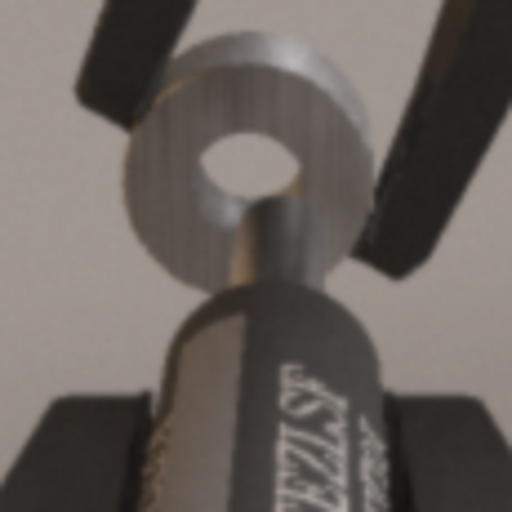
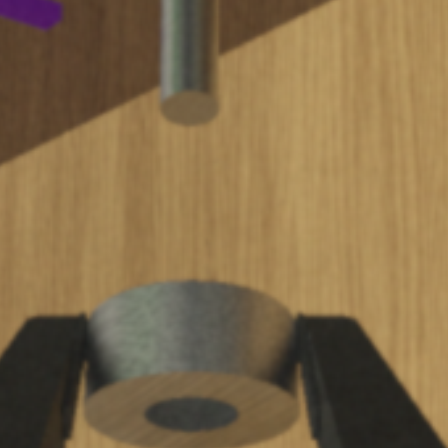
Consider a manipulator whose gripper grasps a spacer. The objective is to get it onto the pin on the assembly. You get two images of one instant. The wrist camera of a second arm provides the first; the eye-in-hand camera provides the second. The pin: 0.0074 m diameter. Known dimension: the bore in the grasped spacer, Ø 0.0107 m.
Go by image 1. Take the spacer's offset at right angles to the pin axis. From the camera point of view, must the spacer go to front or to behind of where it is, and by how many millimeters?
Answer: To front, 5.8 mm
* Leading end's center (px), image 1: [247, 186]
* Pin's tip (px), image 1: [280, 237]
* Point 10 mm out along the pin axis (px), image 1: [282, 193]
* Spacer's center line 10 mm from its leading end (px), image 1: [251, 151]
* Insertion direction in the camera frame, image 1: [-0.03, 0.38, -0.93]
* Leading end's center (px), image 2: [191, 327]
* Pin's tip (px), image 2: [189, 108]
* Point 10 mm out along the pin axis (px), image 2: [189, 176]
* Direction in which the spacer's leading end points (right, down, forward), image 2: [0.00, -0.86, 0.51]
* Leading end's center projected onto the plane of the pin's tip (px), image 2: [192, 139]
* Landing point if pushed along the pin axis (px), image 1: [236, 298]
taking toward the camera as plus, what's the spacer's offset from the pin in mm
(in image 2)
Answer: -6.7 mm
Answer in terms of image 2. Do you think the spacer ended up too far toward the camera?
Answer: No
